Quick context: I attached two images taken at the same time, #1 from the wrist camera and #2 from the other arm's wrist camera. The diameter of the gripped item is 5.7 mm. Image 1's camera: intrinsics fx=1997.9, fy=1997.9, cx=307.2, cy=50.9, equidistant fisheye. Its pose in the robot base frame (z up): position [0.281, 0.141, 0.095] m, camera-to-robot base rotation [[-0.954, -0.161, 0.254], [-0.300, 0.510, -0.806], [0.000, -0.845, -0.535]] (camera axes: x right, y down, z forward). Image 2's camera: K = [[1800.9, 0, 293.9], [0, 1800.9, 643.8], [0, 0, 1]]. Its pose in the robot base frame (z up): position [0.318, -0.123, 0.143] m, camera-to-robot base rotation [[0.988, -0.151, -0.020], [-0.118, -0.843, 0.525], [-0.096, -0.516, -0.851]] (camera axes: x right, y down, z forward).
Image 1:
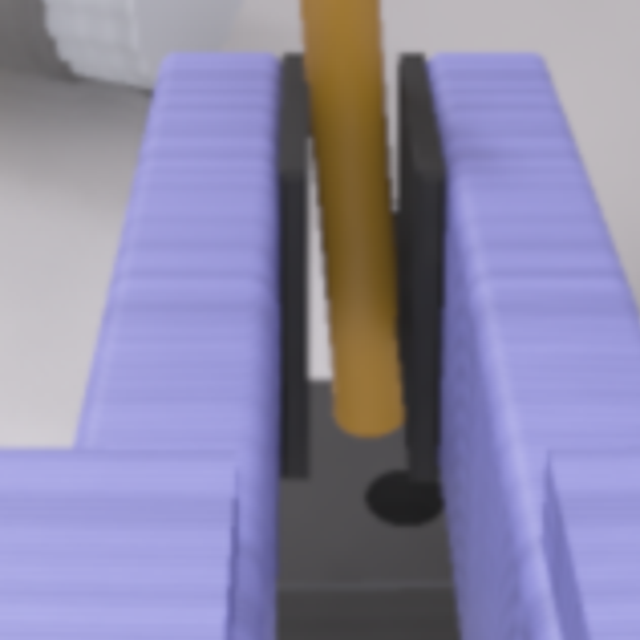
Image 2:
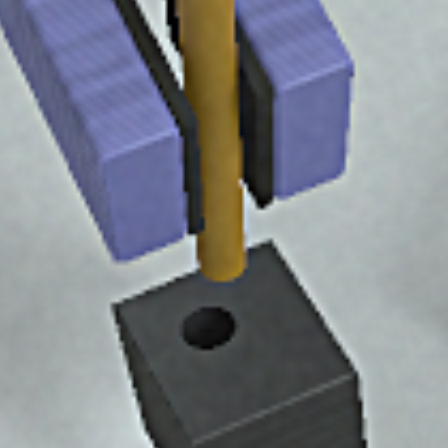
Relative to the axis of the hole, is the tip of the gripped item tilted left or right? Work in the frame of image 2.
left
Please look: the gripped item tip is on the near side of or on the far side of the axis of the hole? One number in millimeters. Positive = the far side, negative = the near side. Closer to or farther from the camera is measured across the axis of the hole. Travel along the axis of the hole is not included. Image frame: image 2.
0.8
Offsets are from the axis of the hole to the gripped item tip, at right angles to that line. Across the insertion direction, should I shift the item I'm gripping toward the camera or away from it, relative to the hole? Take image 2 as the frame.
I should shift it toward the camera.
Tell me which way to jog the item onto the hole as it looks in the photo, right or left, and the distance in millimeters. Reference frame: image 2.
Left, 3.0 millimeters
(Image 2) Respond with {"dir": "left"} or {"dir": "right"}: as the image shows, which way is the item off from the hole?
{"dir": "right"}
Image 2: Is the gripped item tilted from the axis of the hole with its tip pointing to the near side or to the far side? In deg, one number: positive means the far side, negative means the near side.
2
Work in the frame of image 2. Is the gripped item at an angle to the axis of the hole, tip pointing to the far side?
yes
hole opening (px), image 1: [406, 497]
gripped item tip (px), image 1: [371, 420]
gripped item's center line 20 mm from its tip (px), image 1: [355, 214]
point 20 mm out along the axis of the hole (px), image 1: [414, 313]
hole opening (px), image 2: [208, 327]
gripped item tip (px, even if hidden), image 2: [221, 267]
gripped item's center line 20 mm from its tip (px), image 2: [214, 141]
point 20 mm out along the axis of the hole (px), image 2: [184, 209]
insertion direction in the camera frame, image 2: [0.10, 0.52, 0.85]
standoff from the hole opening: 8.9 mm
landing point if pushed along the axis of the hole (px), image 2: [231, 318]
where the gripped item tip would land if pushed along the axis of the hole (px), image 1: [368, 498]
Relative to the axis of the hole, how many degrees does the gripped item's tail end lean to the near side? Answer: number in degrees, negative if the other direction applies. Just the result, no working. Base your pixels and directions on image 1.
-3
